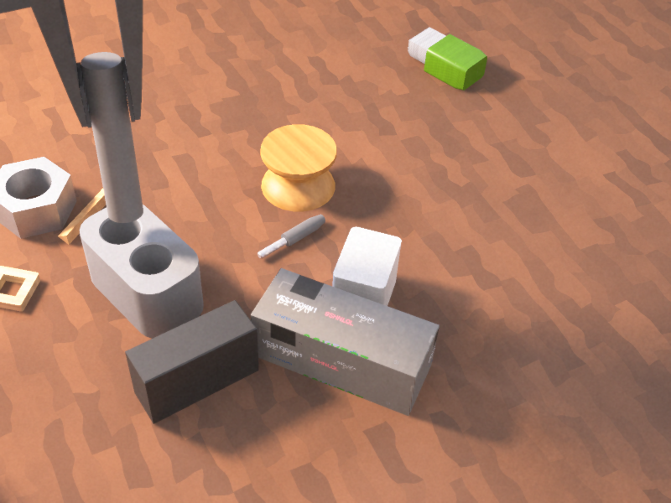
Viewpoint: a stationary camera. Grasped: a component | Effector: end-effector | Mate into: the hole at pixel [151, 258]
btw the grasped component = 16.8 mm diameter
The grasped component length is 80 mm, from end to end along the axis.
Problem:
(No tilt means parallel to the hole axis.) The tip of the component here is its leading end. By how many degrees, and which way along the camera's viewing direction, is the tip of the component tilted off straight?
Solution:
9° toward the camera

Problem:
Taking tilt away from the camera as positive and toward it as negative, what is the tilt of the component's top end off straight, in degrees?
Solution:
+9°

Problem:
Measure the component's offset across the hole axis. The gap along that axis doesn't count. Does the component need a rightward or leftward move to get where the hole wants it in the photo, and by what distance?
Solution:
Rightward, 8.1 mm

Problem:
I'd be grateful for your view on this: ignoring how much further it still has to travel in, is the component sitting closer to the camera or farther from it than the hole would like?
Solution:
farther

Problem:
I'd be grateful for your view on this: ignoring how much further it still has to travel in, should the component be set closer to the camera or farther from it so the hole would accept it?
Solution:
closer

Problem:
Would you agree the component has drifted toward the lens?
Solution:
No
